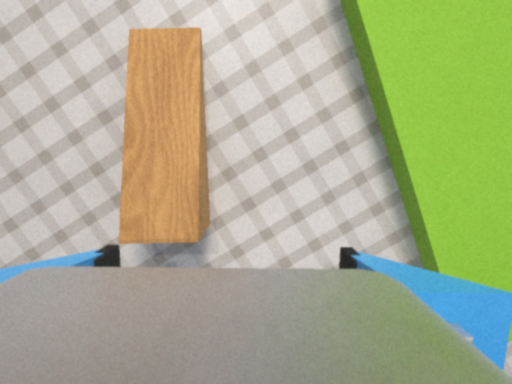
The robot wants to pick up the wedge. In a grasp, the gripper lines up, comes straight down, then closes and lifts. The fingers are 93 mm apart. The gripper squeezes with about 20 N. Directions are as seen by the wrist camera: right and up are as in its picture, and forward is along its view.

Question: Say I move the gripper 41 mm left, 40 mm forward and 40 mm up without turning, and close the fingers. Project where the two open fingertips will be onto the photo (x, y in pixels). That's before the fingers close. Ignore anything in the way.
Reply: [84, 175] and [246, 176]

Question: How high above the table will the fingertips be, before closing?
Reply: 10 mm

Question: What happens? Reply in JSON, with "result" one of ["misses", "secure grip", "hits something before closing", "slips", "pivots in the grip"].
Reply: {"result": "secure grip"}

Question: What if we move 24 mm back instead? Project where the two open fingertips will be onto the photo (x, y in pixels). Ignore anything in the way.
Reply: [85, 280] and [360, 283]

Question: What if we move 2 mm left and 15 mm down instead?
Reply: [115, 296] and [333, 298]

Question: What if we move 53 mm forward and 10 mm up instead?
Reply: [164, 223] and [312, 224]

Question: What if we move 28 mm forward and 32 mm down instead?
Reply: [147, 308] and [322, 309]
